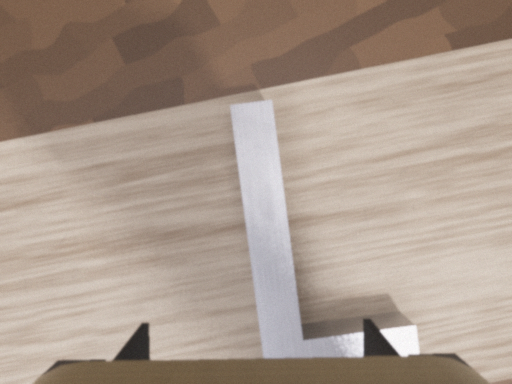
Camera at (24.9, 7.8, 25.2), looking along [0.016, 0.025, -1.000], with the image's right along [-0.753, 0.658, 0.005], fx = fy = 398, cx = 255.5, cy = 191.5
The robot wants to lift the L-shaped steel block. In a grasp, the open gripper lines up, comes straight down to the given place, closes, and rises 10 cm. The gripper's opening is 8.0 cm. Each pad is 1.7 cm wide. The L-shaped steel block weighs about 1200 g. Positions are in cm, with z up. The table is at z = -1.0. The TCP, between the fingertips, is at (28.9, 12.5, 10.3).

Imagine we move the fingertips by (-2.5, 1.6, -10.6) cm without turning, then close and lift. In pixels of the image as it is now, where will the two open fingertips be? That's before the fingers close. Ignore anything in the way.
(238, 269) and (363, 267)

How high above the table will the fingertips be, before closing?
0.7 cm

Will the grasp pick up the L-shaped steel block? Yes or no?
Yes

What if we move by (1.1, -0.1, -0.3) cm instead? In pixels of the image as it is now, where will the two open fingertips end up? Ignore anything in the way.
(129, 358) and (337, 354)

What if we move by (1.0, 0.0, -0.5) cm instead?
(134, 355) and (340, 352)

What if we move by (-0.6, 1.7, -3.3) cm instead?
(203, 333) and (377, 330)

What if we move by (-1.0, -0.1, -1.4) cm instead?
(176, 313) and (370, 310)
